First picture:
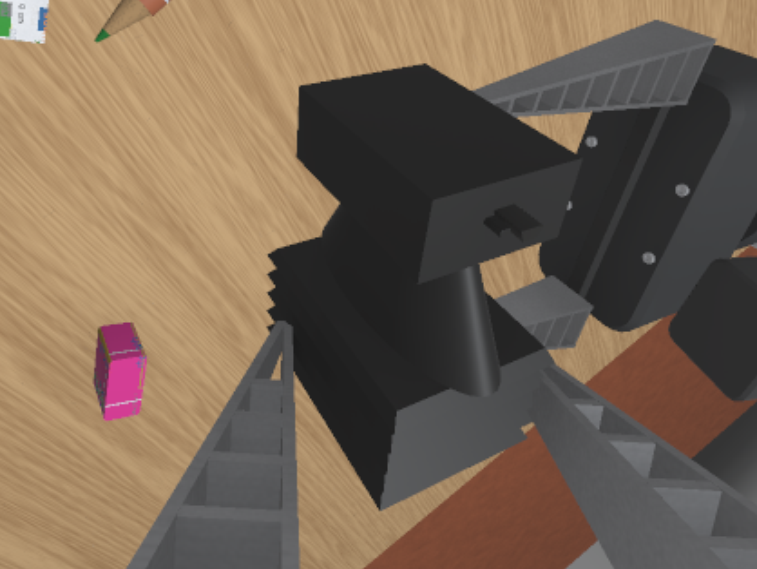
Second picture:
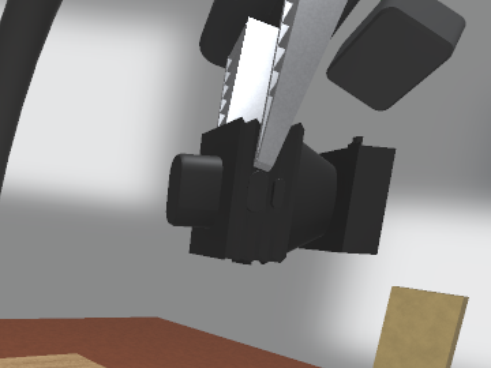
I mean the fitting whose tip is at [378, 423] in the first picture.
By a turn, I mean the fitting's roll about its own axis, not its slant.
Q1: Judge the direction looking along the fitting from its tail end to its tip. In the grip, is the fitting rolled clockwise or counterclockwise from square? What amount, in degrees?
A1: Counterclockwise, 27°
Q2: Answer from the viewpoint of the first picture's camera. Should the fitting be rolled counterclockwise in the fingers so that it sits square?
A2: No
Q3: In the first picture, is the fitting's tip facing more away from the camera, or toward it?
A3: Away
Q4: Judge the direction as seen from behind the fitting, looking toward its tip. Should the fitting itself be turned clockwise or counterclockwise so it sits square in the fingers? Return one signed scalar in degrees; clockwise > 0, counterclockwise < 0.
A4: 27
